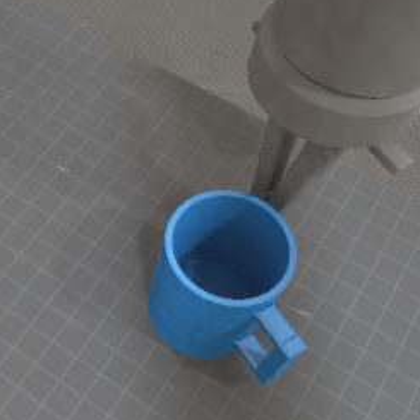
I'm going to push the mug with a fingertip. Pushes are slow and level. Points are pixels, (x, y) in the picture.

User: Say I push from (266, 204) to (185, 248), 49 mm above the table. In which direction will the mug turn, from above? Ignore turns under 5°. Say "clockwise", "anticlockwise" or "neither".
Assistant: anticlockwise
